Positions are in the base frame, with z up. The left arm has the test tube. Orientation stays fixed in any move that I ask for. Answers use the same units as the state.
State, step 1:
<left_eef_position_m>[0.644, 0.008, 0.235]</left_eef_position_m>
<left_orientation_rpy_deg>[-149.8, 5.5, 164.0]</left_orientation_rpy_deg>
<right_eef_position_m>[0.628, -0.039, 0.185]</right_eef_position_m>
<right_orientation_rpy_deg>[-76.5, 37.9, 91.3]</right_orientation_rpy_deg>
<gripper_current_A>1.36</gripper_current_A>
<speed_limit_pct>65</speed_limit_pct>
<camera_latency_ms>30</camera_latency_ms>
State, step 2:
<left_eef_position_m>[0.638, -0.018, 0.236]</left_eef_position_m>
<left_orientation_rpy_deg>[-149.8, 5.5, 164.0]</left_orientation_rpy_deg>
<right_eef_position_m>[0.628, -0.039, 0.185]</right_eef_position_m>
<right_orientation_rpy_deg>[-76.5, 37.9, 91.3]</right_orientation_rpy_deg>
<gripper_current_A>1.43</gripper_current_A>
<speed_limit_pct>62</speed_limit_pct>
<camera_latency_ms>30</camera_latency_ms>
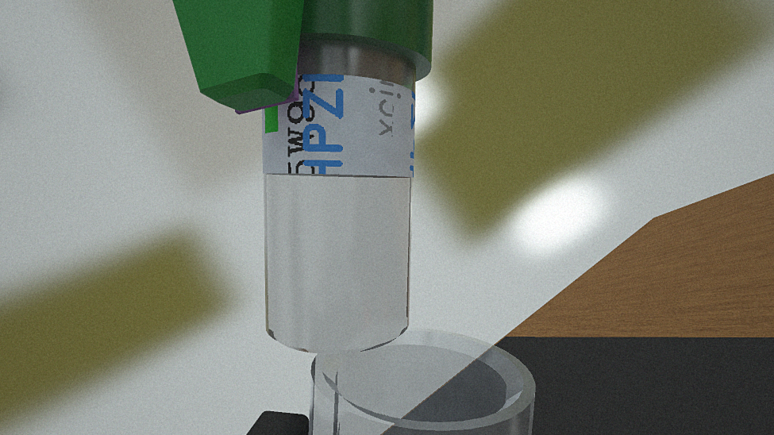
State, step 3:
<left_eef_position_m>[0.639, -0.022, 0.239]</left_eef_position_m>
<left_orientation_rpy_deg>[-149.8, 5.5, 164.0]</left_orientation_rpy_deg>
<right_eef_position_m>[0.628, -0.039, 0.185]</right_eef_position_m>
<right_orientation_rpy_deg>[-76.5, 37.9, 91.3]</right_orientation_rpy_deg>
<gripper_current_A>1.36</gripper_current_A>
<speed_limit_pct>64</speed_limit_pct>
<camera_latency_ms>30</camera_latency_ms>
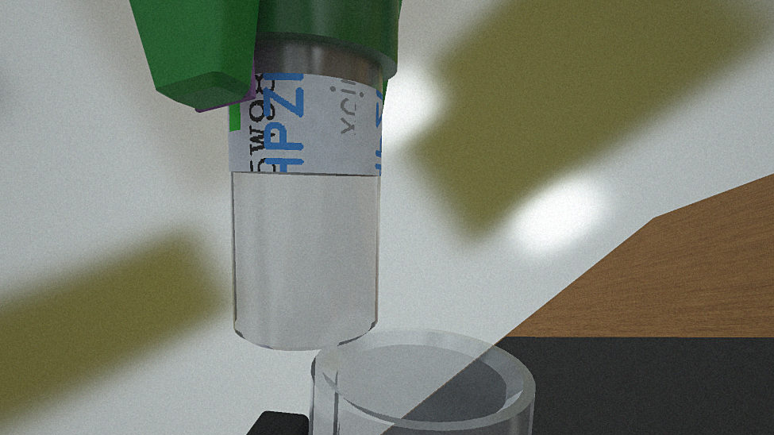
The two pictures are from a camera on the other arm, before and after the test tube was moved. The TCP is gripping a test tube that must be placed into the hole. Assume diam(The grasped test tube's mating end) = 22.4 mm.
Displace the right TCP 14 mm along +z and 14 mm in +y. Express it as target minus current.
[0.000, 0.014, 0.014]
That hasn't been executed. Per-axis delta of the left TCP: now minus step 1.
[-0.005, -0.030, 0.004]
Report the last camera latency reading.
30 ms
